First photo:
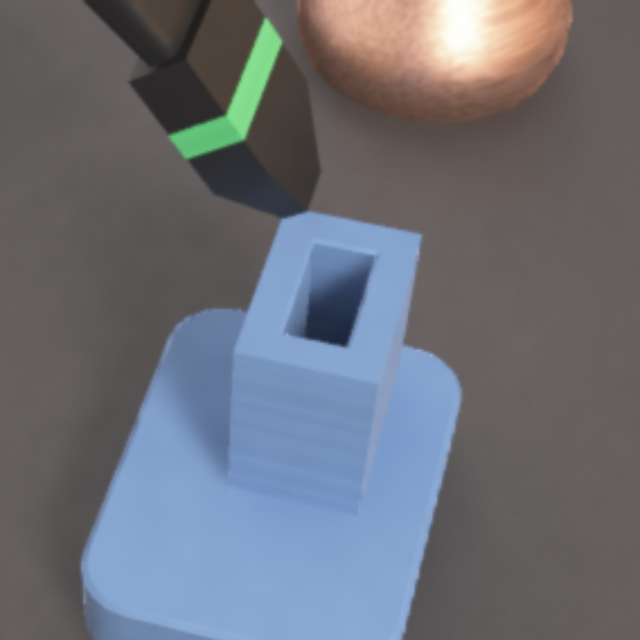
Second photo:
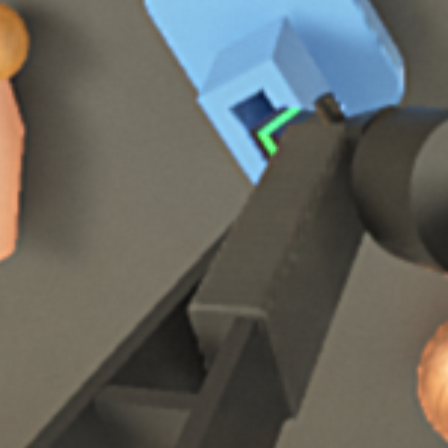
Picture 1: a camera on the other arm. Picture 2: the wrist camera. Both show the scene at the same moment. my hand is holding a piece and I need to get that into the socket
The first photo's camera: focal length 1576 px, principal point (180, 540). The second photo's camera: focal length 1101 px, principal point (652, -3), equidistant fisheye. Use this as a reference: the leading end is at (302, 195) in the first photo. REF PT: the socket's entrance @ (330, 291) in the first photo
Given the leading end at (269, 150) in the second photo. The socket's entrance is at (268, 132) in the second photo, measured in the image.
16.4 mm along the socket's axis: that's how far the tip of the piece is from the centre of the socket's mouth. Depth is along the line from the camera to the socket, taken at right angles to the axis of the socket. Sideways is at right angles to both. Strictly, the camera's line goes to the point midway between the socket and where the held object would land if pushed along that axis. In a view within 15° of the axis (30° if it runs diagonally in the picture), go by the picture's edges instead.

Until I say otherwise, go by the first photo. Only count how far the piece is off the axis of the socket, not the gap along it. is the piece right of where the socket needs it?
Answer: no
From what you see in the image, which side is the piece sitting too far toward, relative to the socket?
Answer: The left
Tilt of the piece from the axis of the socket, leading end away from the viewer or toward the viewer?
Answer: toward
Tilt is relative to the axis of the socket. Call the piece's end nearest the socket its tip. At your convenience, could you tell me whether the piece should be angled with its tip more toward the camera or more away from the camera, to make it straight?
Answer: Away
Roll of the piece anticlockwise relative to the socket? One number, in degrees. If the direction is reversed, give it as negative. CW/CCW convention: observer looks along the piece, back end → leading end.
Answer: -1
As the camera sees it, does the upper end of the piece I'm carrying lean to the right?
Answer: No
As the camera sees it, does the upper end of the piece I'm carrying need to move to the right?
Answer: Yes
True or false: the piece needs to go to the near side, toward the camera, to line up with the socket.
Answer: False
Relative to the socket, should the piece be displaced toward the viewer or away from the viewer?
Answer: Away from the viewer
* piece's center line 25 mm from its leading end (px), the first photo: (177, 19)
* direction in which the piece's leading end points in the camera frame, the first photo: [0.55, 0.58, 0.60]
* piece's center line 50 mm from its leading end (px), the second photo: (400, 181)
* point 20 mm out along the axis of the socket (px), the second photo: (256, 179)
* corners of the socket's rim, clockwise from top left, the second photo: (230, 108), (263, 90), (305, 155), (272, 172)
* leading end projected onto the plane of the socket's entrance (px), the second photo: (278, 112)
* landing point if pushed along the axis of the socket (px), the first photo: (293, 298)
